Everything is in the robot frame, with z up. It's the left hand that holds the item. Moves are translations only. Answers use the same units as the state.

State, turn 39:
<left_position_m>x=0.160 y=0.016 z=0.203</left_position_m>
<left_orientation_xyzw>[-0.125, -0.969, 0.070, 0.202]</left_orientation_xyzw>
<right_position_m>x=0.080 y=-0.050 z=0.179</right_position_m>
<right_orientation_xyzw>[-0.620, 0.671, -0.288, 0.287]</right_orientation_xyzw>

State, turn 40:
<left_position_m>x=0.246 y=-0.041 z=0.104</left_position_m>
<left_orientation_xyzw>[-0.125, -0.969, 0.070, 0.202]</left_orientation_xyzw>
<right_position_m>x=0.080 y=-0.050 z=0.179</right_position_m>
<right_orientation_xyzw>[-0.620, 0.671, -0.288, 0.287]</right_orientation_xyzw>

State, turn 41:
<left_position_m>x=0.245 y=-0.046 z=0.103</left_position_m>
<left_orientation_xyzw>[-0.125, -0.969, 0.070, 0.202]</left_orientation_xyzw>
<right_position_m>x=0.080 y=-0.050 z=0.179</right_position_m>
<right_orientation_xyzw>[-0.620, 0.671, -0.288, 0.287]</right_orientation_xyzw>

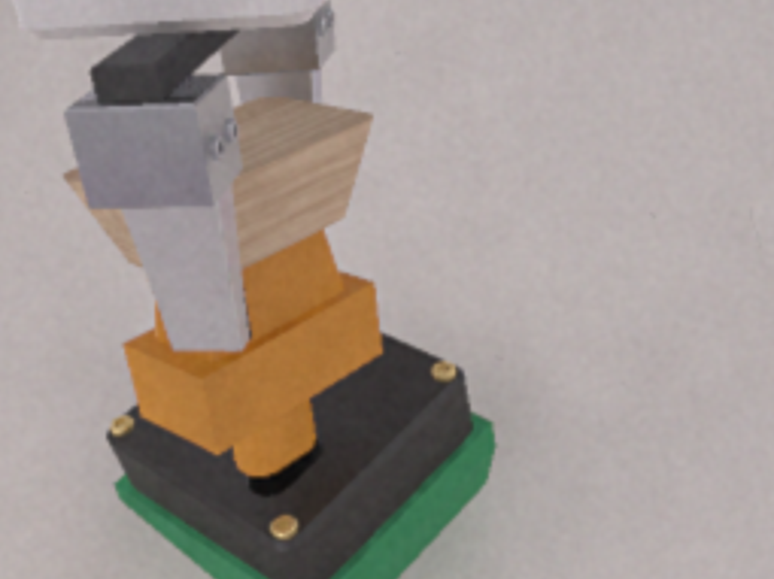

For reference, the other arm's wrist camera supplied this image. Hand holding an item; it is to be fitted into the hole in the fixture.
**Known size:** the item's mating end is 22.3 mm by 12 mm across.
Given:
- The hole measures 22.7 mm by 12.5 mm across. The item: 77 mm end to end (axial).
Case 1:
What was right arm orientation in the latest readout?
[-0.620, 0.671, -0.288, 0.287]

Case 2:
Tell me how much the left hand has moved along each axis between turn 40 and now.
x=-0.001 y=-0.005 z=-0.001

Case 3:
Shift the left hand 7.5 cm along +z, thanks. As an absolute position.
x=0.245 y=-0.046 z=0.178
